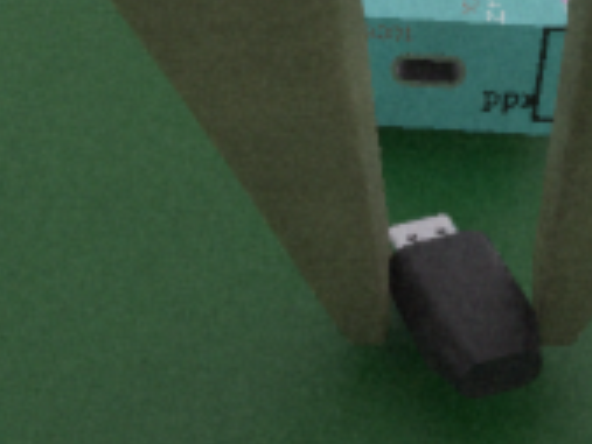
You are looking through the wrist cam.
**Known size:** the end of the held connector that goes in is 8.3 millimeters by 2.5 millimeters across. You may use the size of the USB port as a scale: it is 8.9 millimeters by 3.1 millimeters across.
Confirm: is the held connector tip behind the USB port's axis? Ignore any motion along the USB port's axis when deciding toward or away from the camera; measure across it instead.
Yes
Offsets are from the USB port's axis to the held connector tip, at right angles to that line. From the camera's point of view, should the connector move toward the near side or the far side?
Toward the near side.
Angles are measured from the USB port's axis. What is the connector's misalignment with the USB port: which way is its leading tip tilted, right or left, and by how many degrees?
Left, 21.7 degrees
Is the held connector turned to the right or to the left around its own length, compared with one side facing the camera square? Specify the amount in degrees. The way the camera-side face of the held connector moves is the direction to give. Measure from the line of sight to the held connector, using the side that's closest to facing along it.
Right, 23.4°
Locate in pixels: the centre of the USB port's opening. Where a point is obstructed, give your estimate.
(428, 70)
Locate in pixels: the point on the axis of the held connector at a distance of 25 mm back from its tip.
(492, 359)
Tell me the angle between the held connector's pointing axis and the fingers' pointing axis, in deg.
67.3°
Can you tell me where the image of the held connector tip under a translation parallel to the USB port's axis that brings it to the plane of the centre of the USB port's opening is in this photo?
(427, 102)
